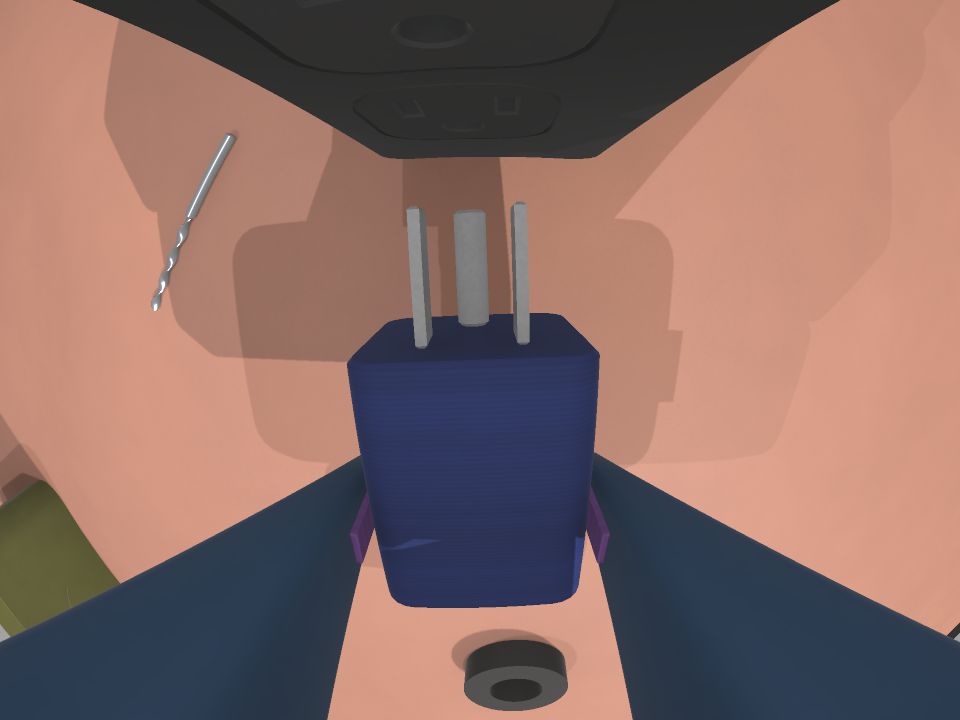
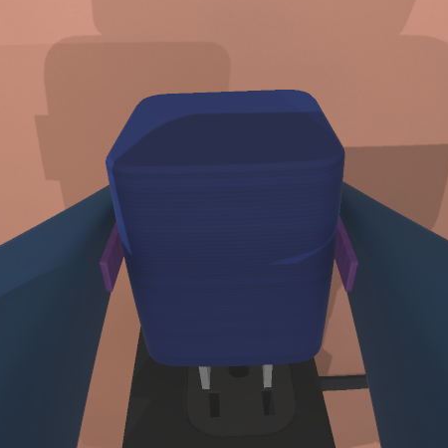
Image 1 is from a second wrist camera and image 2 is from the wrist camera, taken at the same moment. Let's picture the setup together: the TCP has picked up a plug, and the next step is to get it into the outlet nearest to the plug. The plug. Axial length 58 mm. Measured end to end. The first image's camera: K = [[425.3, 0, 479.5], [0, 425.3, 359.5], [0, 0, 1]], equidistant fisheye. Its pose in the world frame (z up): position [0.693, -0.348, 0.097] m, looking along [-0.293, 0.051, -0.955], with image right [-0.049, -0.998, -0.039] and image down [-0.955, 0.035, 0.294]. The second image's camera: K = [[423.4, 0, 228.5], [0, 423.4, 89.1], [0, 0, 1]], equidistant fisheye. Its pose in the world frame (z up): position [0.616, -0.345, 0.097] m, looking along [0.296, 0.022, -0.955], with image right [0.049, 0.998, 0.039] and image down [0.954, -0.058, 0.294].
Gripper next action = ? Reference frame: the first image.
Swing the plug's rear end 2° left, pivoting on its leading end. Roll it 2° counterclockwise, as seen from its rear end. Shift the plug 1.1 mm left and 1.0 mm away from the camera. Then push it straight in.
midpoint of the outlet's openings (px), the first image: (460, 117)
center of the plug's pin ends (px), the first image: (468, 207)
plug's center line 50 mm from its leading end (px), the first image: (481, 517)
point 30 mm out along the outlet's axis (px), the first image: (461, 325)
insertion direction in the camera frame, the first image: [0.00, -0.96, -0.29]
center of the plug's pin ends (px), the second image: (236, 359)
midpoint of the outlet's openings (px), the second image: (240, 386)
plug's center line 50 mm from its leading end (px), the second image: (227, 166)
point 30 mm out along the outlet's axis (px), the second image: (242, 307)
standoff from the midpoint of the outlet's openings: 13.3 mm
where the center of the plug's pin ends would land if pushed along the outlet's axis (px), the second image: (235, 389)
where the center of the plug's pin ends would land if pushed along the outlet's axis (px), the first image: (468, 115)
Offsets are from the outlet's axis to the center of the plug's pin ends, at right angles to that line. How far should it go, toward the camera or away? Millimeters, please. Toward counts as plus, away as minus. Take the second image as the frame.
-1.0 mm
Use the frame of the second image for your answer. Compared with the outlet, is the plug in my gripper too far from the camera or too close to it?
It's too close to the camera.
